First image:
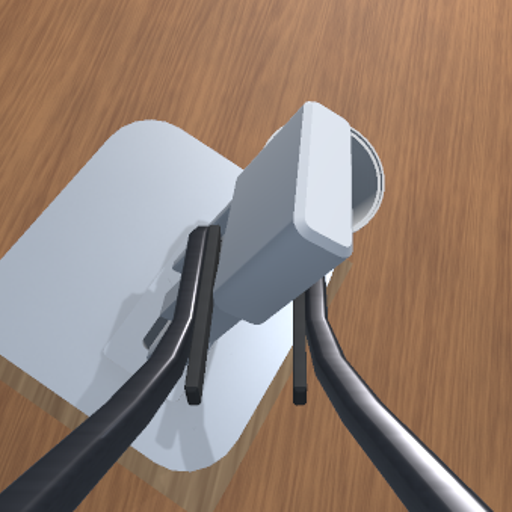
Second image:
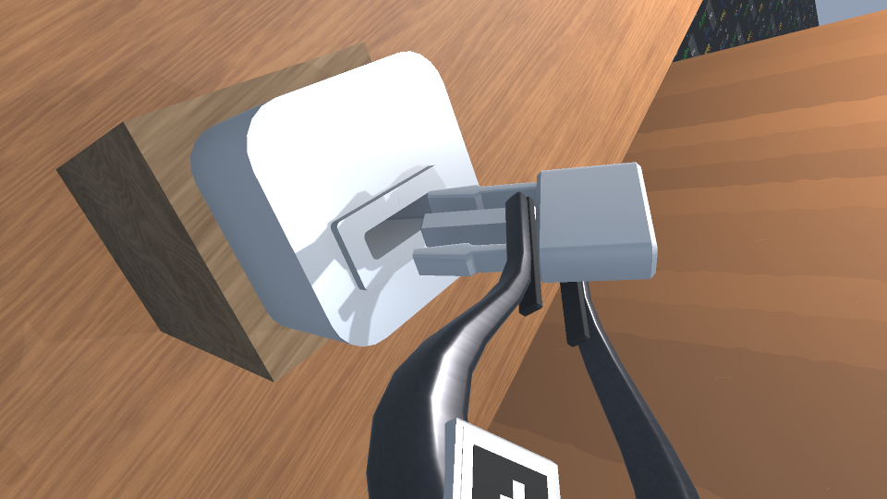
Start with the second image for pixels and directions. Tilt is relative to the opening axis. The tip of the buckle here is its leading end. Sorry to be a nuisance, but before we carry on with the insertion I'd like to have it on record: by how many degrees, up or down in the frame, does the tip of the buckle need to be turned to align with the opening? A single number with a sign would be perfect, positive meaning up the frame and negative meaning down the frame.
+2.2°
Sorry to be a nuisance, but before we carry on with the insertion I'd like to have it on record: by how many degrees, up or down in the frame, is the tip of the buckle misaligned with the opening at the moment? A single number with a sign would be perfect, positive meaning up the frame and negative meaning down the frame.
-2.2°
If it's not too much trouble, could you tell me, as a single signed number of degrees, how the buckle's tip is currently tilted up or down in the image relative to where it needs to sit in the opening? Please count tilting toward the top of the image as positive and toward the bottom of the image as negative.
-2.2°
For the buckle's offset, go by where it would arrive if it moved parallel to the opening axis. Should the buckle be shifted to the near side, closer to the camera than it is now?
No
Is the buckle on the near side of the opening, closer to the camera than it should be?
Yes
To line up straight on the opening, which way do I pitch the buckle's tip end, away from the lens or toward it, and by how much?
Away from the lens, 31.6°
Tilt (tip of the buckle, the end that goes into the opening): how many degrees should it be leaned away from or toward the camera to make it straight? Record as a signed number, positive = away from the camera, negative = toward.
31.6°
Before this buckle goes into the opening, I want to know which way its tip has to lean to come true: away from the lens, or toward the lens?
Away from the lens
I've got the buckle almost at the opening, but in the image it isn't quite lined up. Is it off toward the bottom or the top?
bottom
